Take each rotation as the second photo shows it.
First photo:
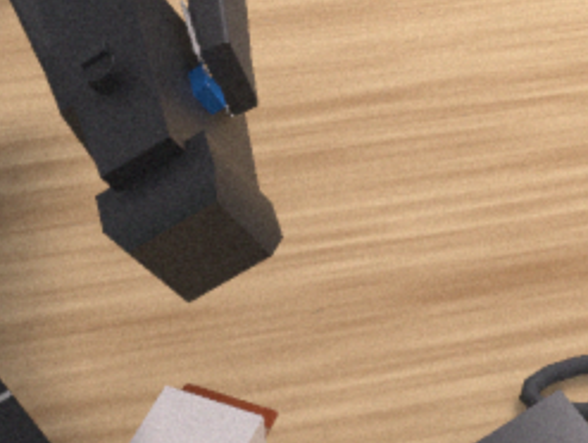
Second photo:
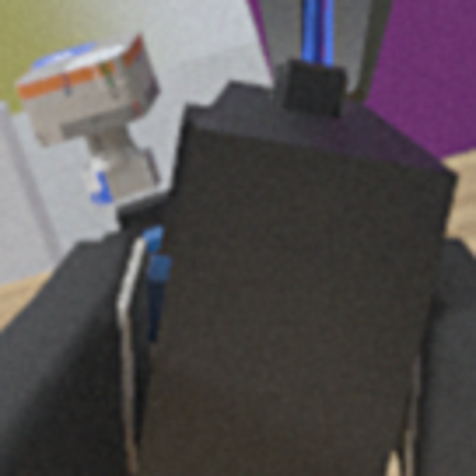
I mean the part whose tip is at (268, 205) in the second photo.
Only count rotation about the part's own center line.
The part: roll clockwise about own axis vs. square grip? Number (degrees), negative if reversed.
11
